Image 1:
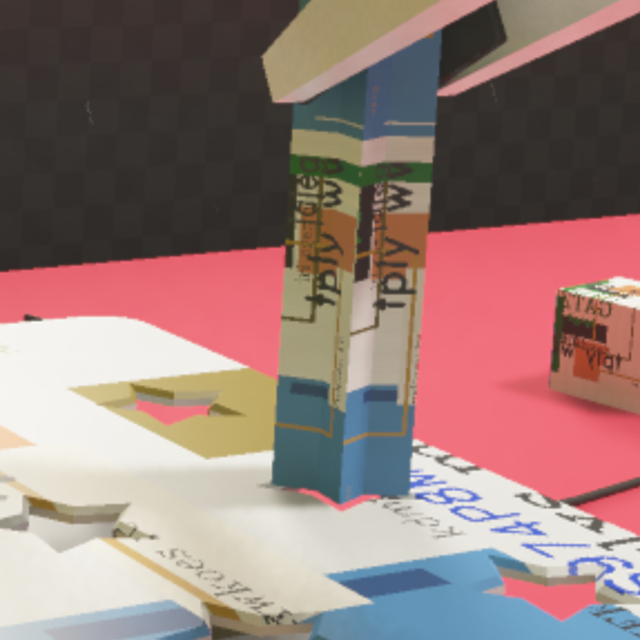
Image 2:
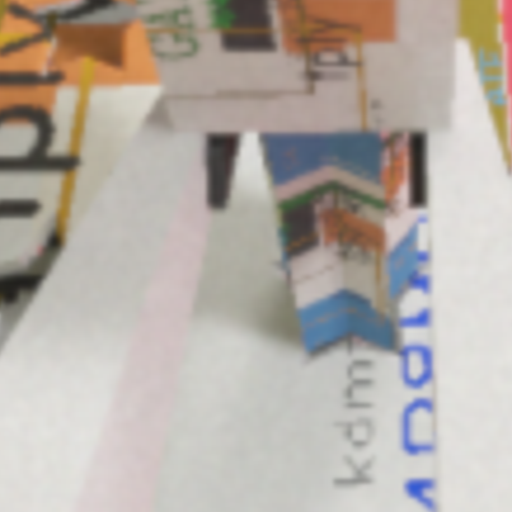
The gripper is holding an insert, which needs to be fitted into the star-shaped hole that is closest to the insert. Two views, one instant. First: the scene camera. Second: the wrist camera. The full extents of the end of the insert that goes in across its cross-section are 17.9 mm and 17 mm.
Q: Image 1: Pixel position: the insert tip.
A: x=340, y=483

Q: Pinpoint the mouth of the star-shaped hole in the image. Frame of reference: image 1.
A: x=340, y=484

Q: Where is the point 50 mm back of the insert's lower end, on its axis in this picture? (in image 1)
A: x=364, y=108

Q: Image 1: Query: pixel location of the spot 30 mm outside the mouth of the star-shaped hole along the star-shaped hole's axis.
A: x=355, y=261

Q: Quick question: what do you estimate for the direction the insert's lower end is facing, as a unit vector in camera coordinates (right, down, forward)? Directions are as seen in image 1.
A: [-0.04, 0.98, 0.18]

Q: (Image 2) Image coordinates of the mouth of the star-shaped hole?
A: x=352, y=289

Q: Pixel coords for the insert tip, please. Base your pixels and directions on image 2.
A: x=350, y=290

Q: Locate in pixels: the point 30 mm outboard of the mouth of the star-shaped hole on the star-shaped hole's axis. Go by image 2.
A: x=342, y=188

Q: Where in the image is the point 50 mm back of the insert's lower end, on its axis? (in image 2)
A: x=330, y=104

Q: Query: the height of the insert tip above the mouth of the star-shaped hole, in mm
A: 0 mm

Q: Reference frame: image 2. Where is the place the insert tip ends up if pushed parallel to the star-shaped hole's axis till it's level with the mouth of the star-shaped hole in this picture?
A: x=350, y=290

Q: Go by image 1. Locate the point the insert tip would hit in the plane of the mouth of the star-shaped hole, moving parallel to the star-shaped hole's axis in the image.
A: x=340, y=484
